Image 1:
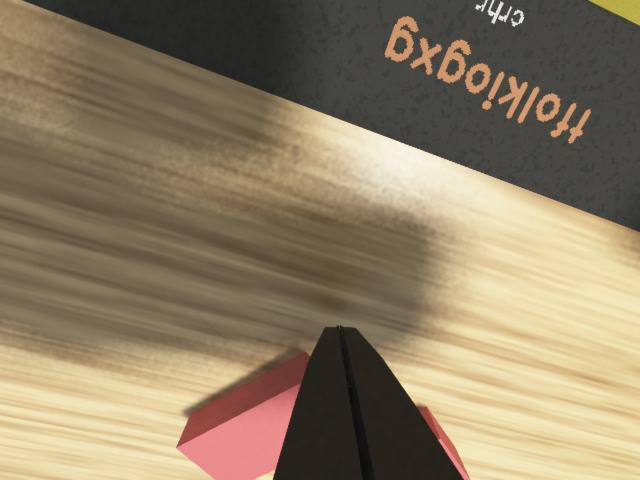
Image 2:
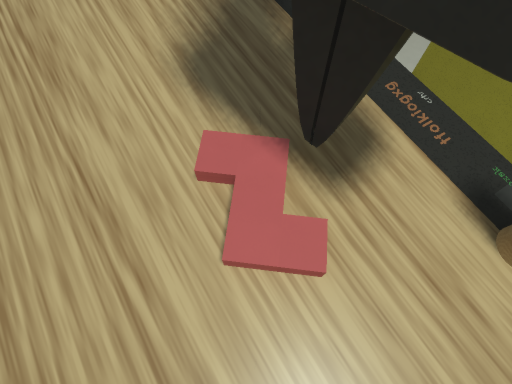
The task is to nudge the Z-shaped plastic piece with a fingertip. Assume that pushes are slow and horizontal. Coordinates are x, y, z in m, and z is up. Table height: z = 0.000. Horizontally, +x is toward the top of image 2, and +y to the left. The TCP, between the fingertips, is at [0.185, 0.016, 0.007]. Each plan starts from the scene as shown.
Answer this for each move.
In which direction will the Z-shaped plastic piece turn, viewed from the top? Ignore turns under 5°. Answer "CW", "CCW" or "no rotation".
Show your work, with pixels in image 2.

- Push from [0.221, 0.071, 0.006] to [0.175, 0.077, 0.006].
Center of mass: [258, 198]
Path: [226, 95] to [214, 154]
Looking along the push, its line passes 0.030 m right of the center of mass.
Pushing on the right turns it counterclockwise.
Answer: CCW

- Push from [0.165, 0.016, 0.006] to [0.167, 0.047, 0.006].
Center of mass: [258, 198]
Path: [315, 169] to [263, 166]
Looking along the push, its line passes 0.021 m right of the center of mass.
Pushing on the right turns it counterclockwise.
Answer: CCW

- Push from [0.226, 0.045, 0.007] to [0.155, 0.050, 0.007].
Center of mass: [258, 198]
Path: [265, 89] to [259, 183]
The line of the push goes through the center of mass.
That leaves almost no lever to turn it.
Answer: no rotation

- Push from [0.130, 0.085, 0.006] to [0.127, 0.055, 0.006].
Center of mass: [258, 198]
Path: [195, 225] to [249, 231]
Looking along the push, its line passes 0.020 m right of the center of mass.
Pushing on the right turns it counterclockwise.
Answer: CCW

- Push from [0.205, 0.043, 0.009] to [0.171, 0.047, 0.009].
Center of mass: [258, 198]
Path: [269, 113] to [263, 158]
The line of the push goes through the center of mass.
That leaves almost no lever to turn it.
Answer: no rotation

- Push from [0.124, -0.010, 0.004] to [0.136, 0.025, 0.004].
Center of mass: [258, 198]
Path: [369, 237] to [302, 215]
Looking along the push, its line passes 0.001 m left of the center of mass.
That leaves almost no lever to turn it.
Answer: no rotation

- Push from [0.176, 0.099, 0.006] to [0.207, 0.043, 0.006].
Center of mass: [258, 198]
Path: [177, 152] to [270, 113]
Looking along the push, its line passes 0.050 m left of the center of mass.
Pushing on the left turns it clockwise.
Answer: CW

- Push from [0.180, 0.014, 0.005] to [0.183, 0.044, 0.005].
Center of mass: [258, 198]
Path: [316, 149] to [268, 144]
Looking along the push, its line passes 0.038 m right of the center of mass.
Pushing on the right turns it counterclockwise.
Answer: CCW
